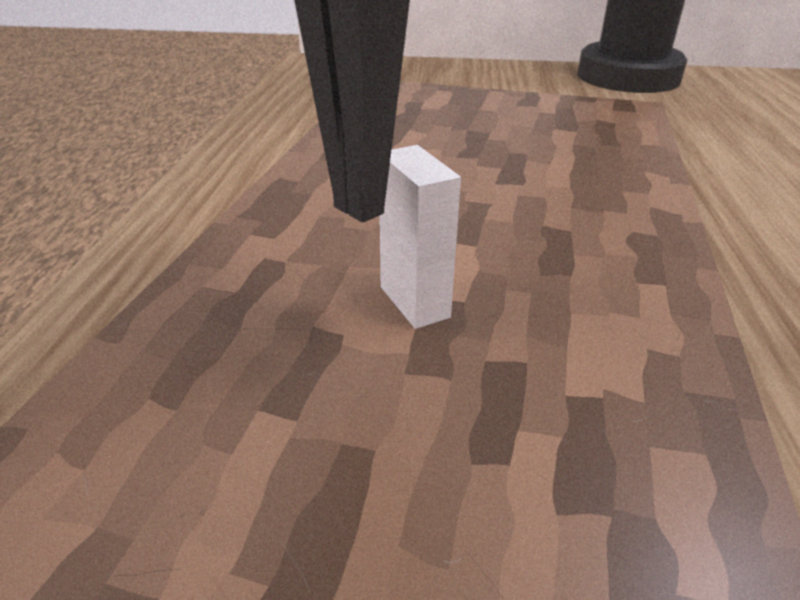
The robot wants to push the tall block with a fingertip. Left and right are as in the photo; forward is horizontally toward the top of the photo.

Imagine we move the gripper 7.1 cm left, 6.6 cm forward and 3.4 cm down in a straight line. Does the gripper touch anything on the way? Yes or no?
No
